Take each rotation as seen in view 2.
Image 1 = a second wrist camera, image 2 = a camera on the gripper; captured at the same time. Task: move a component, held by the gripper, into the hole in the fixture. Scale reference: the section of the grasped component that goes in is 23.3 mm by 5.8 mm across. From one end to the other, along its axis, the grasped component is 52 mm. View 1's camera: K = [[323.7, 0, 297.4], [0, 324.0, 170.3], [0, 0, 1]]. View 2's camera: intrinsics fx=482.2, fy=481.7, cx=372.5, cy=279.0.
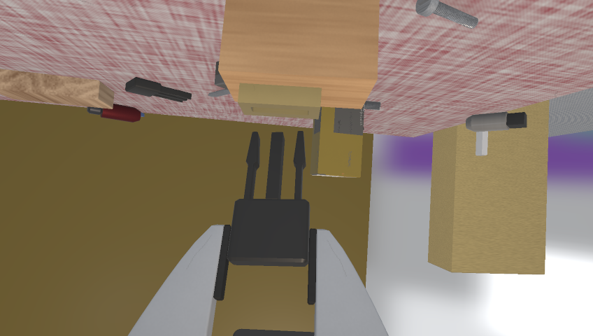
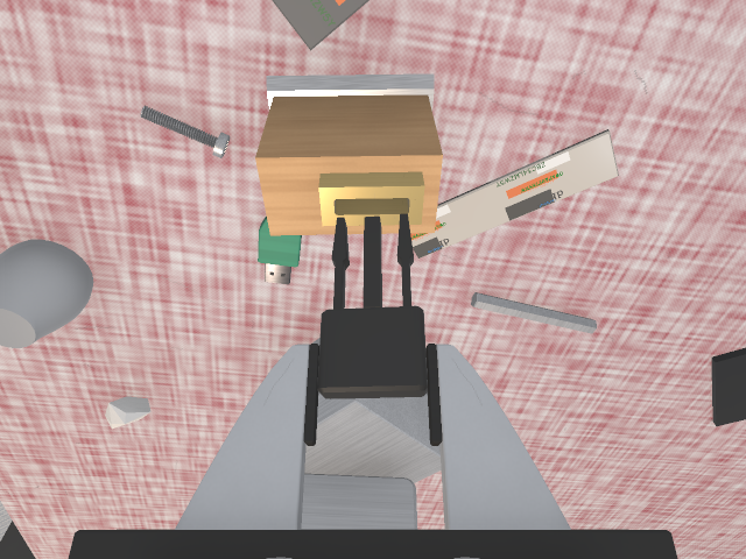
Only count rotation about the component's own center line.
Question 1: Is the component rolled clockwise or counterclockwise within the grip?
counterclockwise
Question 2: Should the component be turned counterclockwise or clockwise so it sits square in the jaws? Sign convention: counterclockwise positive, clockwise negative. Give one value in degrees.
-6
